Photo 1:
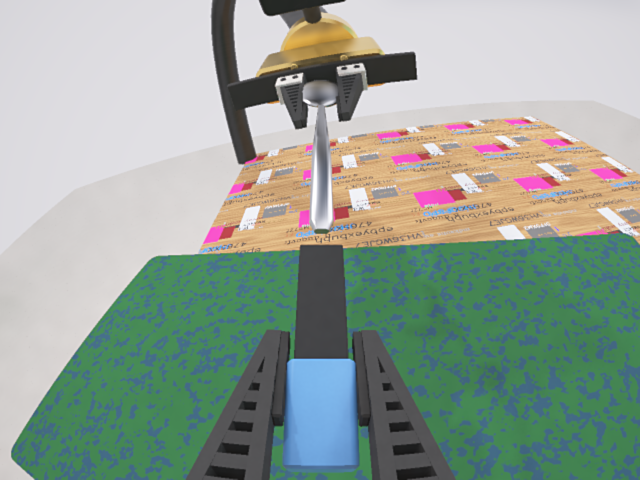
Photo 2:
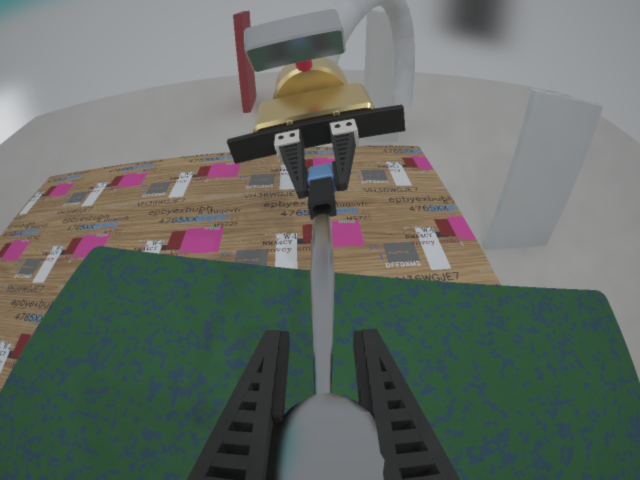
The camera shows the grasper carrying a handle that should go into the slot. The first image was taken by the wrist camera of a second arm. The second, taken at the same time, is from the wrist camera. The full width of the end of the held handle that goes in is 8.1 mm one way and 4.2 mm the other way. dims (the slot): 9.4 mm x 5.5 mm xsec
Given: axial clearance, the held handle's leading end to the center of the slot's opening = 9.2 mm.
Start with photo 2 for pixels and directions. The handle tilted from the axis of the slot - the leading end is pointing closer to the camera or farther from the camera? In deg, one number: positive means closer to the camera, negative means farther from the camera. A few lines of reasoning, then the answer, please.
Leading end at (321, 216)
50 mm back along its center line: (322, 279)
If it were straight, that would be at (322, 279)
The difference has a component of 0.0 px closer to the camera
At about 2.59 px/mm, that's 0.0 / 2.59 = 0.0 mm
Its tail end leans asin(0.0 / 50) = 0° that way
Answer: 0
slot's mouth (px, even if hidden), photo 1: (321, 254)
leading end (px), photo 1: (321, 231)
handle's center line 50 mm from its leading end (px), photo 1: (321, 149)
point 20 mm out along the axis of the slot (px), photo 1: (321, 210)
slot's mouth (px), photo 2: (322, 209)
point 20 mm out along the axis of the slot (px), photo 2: (322, 227)
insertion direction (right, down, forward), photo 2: [0.00, -0.46, 0.89]
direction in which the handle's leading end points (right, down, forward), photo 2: [0.00, -0.46, 0.89]
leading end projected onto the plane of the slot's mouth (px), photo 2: (321, 208)
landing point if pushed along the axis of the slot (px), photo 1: (321, 253)
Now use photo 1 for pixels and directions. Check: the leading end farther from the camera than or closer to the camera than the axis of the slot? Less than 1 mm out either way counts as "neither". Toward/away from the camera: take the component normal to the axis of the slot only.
neither
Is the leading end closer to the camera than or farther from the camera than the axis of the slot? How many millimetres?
closer, 0.6 mm
